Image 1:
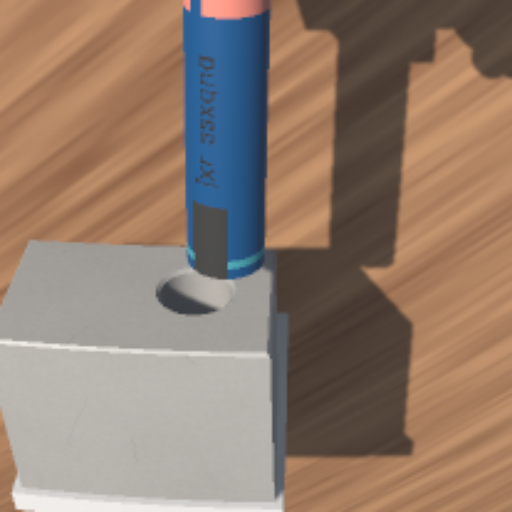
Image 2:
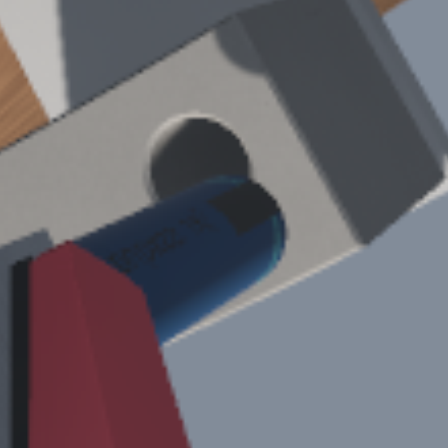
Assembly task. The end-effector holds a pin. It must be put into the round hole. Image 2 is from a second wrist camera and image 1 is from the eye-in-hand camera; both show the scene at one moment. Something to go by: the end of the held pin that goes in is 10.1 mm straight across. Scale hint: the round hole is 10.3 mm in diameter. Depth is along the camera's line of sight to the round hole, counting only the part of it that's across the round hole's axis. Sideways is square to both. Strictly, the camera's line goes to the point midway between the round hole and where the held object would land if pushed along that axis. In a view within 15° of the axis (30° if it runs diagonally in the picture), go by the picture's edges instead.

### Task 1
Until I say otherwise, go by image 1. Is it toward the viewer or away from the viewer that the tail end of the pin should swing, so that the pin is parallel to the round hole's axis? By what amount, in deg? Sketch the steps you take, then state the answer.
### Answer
If it were straight, the pin would be seen about 55° from end-on
It's seen about 55° from end-on
Its tail end leans 55 - 55 = 0°
So: 0°
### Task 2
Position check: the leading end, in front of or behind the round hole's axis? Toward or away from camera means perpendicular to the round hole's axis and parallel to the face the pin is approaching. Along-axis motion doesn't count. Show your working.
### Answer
Image 1: leading end at [226, 257], round hole at [195, 290]
Image 2: leading end at [231, 231], round hole at [197, 171]
Let g be the gap along the axis, d the offset away from image 1's camera, and s the offset to the right in image 1
s ≈ 4.4 mm
In image 1 it looks 4.1 mm out along the axis: 0.8 g + 0.61 d - 0.01 s = 4.1
In image 2 it looks 6.0 mm across the axis (down is positive): -0.99 d - 0.15 s = 6.0
Solving: g = 10.3 mm, d = -6.7 mm
So: in front
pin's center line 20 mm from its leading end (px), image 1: [226, 121]
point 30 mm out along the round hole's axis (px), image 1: [183, 102]
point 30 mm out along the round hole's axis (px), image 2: [44, 245]
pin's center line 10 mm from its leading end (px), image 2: [187, 255]
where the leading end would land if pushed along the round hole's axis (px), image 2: [273, 205]
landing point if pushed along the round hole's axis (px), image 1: [229, 318]
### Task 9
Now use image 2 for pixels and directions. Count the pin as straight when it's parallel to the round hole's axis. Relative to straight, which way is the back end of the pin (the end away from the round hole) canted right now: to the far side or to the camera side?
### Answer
Camera side
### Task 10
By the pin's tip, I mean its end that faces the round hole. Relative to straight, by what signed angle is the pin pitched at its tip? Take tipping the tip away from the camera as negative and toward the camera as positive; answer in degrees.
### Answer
-2°
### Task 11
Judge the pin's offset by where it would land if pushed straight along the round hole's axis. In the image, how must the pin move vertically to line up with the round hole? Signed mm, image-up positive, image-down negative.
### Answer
+6.3 mm
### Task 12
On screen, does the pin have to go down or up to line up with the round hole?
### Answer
Up
